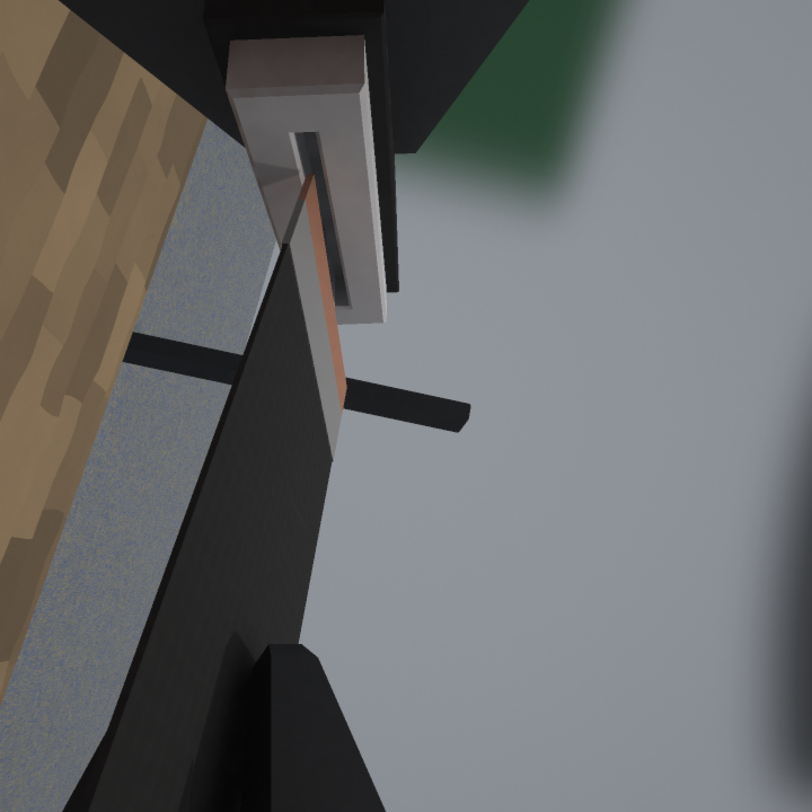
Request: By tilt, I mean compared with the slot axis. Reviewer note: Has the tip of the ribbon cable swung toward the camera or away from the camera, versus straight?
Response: The tip has swung 21.0° away from the camera.

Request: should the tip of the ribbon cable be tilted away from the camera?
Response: no

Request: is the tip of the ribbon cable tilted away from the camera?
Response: yes

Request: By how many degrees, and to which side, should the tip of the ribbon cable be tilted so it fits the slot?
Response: 8.0° to the left

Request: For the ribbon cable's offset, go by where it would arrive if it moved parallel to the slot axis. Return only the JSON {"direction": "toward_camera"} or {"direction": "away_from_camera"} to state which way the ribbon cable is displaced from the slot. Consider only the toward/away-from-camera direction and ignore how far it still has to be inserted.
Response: {"direction": "away_from_camera"}

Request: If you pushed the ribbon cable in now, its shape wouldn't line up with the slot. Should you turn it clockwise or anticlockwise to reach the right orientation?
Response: Turn it clockwise.

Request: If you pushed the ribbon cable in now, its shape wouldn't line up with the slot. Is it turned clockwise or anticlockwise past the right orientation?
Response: It's turned anticlockwise past it.
